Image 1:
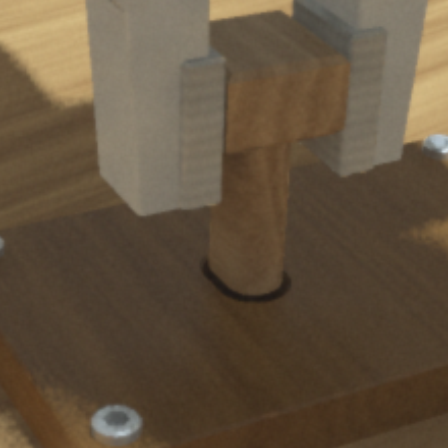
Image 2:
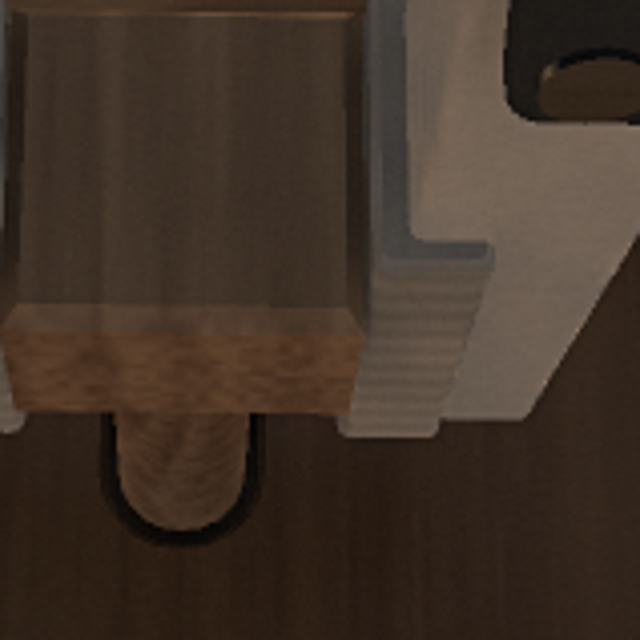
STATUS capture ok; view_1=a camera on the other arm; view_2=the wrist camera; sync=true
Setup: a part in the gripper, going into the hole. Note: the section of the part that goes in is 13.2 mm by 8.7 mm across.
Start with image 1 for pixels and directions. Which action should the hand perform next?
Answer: It's lined up and straight, so push it straight in.
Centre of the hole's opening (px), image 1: (245, 274)
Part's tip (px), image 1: (244, 272)
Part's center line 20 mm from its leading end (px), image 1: (251, 152)
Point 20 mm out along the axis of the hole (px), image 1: (251, 153)
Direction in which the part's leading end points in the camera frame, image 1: [-0.07, 0.83, 0.56]
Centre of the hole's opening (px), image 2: (182, 440)
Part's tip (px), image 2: (182, 441)
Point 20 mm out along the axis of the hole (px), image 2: (184, 308)
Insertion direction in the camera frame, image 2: [0.00, 0.26, 0.97]
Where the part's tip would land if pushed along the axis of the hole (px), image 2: (182, 442)
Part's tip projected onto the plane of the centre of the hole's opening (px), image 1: (244, 273)
